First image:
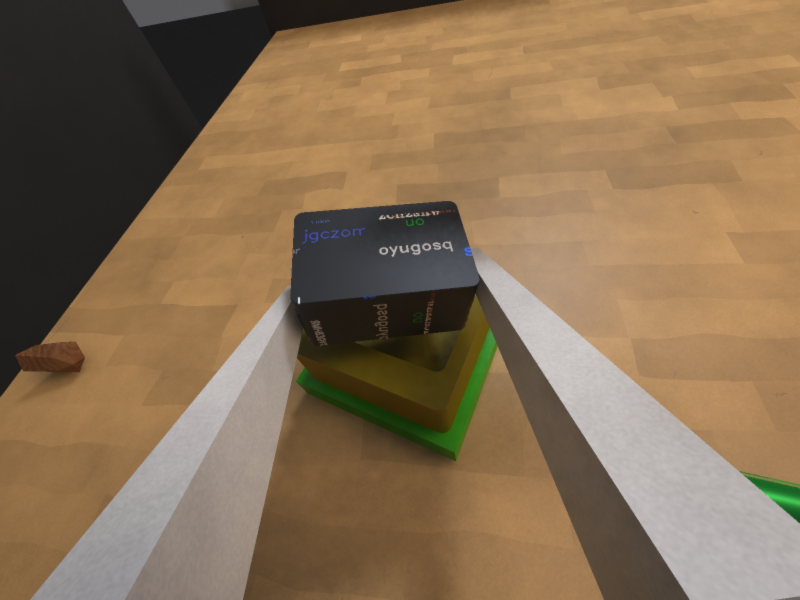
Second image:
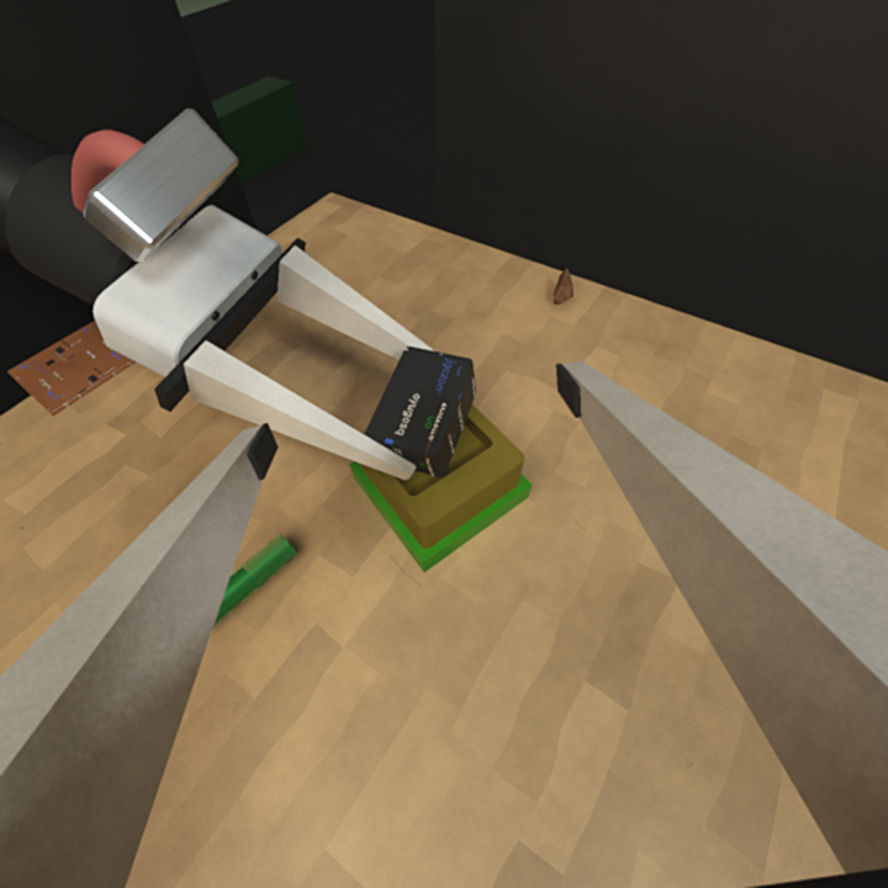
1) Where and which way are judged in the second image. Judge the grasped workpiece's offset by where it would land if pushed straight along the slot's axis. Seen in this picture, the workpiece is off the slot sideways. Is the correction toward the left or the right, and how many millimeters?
Toward the right, 2 mm
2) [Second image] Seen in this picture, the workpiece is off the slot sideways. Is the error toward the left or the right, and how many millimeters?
Toward the left, 2 mm
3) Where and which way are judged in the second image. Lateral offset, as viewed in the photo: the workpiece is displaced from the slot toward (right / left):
Left
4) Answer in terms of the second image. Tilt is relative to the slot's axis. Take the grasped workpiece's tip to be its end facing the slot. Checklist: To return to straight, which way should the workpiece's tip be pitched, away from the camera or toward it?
The tip should be pitched 7° toward the camera.
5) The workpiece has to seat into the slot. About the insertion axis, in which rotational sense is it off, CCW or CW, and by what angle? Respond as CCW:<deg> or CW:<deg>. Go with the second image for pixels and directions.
CCW:33
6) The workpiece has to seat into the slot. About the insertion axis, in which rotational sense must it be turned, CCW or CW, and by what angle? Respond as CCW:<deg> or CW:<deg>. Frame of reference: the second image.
CW:33
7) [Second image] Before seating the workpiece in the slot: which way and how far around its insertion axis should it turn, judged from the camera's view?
clockwise 33°
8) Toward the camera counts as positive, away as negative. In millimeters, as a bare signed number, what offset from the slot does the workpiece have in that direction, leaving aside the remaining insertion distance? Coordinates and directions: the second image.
-4
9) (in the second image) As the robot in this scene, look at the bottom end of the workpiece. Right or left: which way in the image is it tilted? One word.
right
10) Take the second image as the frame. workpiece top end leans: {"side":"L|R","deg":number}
{"side":"L","deg":7}
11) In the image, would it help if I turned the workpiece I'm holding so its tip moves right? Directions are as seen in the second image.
No
